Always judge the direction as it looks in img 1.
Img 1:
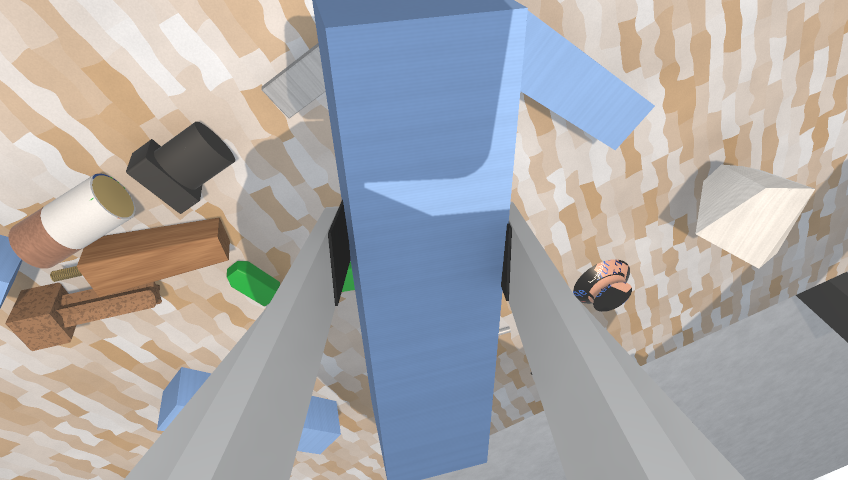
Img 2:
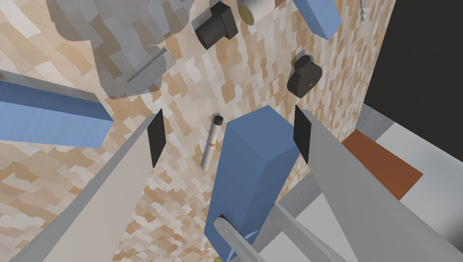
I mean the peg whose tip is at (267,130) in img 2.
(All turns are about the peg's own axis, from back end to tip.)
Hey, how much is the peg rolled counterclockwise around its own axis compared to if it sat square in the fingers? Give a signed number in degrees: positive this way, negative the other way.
13
